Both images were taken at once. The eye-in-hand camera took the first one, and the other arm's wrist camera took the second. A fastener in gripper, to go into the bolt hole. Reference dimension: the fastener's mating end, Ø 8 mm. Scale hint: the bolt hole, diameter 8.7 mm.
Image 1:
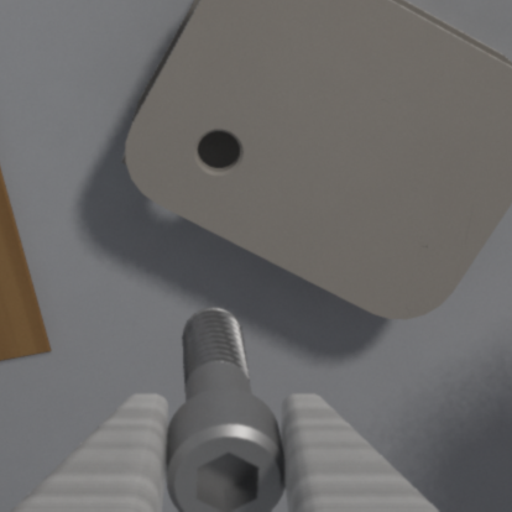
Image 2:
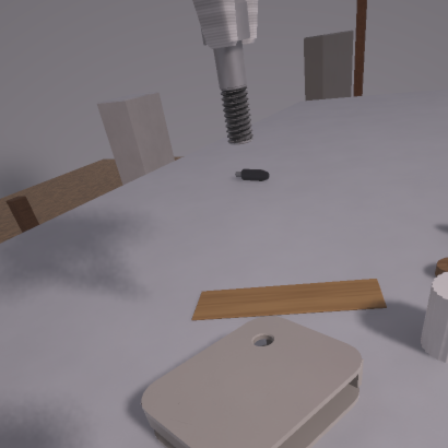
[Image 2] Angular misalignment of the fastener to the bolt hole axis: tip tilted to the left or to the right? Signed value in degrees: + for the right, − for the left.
1

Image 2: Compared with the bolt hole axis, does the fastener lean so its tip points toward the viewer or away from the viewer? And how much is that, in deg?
Away, 4°

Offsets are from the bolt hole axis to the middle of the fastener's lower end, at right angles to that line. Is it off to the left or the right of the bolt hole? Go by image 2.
right

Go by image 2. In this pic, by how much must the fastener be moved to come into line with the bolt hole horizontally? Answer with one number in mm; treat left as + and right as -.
+1.2 mm
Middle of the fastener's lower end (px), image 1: [212, 333]
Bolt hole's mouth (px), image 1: [218, 152]
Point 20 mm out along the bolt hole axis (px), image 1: [218, 190]
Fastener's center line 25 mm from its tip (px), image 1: [224, 453]
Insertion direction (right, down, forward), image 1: [0.00, -0.24, 0.97]
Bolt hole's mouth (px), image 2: [262, 339]
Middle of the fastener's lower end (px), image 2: [240, 141]
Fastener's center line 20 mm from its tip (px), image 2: [228, 54]
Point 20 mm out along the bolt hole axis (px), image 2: [257, 297]
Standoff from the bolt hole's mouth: 72.6 mm
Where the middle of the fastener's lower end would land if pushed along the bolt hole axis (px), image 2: [265, 339]
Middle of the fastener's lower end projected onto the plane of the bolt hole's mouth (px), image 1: [216, 147]
